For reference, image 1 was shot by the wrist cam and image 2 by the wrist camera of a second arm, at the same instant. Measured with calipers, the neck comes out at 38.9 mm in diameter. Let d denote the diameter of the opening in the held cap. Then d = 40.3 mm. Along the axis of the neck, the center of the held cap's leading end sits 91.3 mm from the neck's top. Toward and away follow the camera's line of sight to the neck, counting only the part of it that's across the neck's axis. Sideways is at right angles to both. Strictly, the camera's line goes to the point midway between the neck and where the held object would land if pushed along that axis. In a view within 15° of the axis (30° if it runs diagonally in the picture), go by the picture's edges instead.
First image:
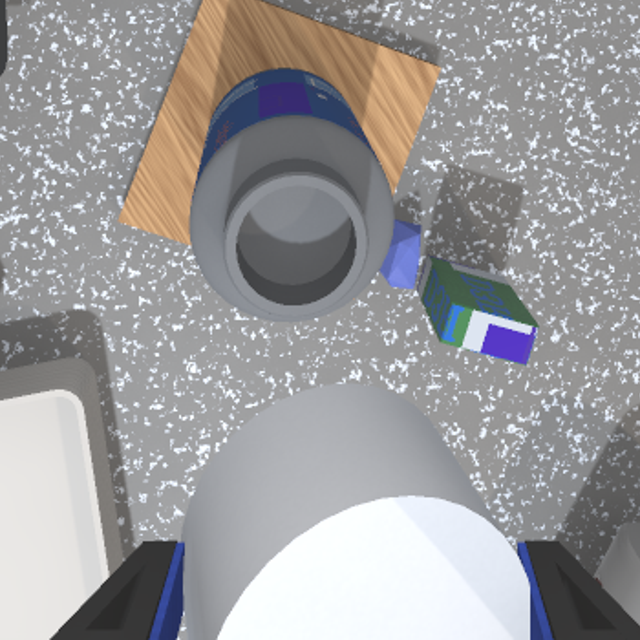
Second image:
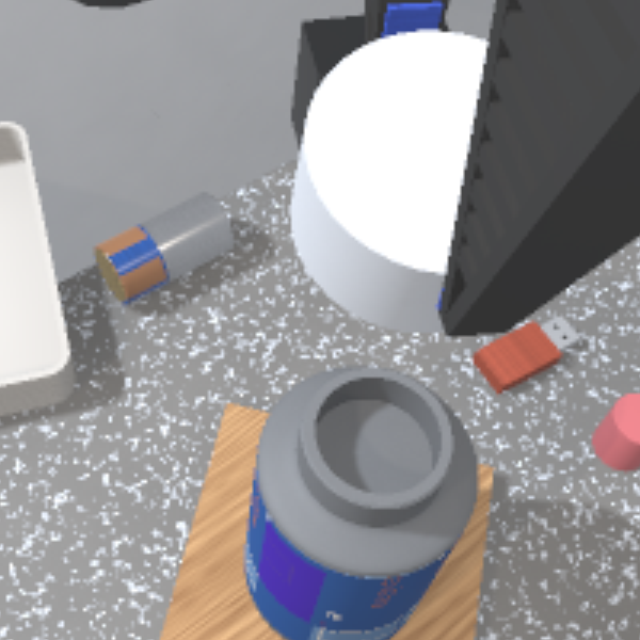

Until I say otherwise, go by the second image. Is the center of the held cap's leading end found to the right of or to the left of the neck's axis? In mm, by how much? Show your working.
Leading end at (412, 218), neck at (378, 433)
Gap along the axis ≈ 91.3 mm
Pushed straight on, it lands at (348, 434)
Its miss has a component of 27.9 px to the left
Scale that way ≈ 4.05 px/mm
Offset = 27.9 / 4.05 = 6.9 mm
So: 6.9 mm left
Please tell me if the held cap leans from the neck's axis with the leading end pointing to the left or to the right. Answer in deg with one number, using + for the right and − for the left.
-4
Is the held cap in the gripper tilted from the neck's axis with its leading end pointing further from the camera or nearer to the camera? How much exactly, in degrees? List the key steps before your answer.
If it were straight, the held cap would be seen about 38° from end-on
It's seen about 29° from end-on
Its rear end leans 38 - 29 = 9° nearer to the camera, so its leading end points further from the camera
So: 9° further
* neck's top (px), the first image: (296, 245)
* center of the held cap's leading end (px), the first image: (324, 524)
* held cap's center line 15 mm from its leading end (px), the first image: (352, 603)
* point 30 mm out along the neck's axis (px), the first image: (303, 296)
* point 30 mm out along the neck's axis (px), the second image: (397, 378)
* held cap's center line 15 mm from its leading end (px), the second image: (429, 178)
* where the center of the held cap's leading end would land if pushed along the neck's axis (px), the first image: (294, 273)
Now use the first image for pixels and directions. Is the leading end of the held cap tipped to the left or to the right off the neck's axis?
left
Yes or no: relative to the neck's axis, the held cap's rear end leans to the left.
no
